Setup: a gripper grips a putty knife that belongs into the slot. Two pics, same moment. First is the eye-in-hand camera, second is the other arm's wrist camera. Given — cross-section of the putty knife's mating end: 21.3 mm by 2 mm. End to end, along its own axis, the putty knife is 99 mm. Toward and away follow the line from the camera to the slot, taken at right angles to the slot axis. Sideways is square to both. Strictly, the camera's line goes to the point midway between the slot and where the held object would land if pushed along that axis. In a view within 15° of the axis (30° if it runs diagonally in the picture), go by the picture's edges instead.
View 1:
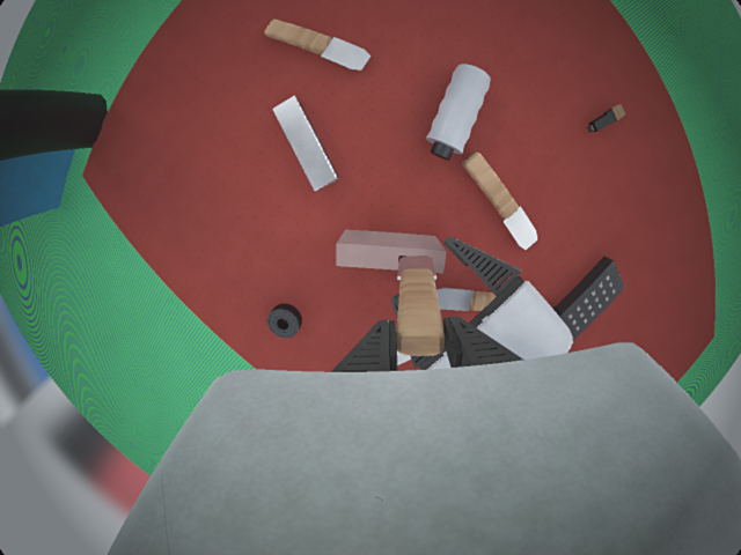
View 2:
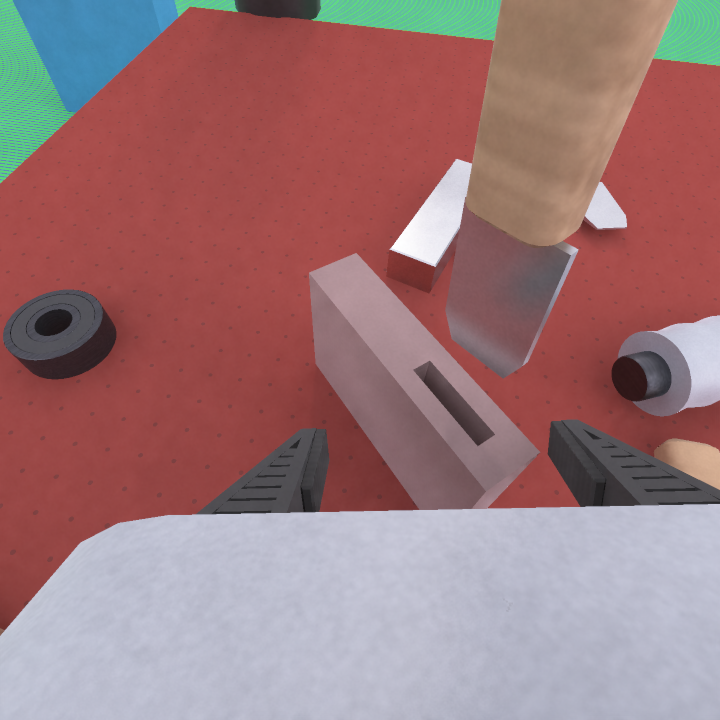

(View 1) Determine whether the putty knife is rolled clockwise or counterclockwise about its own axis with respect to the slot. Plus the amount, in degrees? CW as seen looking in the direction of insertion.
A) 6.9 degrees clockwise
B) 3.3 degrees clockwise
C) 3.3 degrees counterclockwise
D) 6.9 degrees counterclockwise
D

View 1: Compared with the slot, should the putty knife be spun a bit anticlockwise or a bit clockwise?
clockwise

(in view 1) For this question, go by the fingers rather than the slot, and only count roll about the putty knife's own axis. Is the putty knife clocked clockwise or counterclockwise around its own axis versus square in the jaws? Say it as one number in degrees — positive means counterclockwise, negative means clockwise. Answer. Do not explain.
0.1

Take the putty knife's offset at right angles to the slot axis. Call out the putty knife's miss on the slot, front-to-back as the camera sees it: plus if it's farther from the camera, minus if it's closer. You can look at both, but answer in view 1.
-6 mm

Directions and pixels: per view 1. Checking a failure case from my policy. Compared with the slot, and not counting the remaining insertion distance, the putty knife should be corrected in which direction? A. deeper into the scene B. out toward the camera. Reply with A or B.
A

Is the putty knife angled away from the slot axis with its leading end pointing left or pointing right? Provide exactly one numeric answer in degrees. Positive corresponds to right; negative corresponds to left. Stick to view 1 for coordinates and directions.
4.8

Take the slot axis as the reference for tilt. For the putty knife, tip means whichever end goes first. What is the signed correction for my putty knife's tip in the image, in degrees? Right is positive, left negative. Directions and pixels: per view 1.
-4.8°
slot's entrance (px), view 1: (415, 260)
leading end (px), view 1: (415, 256)
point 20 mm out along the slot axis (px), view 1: (418, 269)
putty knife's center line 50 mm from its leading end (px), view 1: (417, 288)
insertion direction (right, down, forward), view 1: [0.05, -0.36, 0.93]
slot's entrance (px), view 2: (452, 400)
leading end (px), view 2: (477, 357)
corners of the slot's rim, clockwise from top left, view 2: (412, 369), (429, 360), (495, 434), (477, 446)
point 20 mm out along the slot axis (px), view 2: (472, 353)
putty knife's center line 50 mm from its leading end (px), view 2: (542, 141)
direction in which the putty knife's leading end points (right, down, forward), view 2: [0.03, 0.60, 0.80]
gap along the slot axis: 12 mm
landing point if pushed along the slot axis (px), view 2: (465, 383)
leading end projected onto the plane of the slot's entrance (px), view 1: (413, 251)
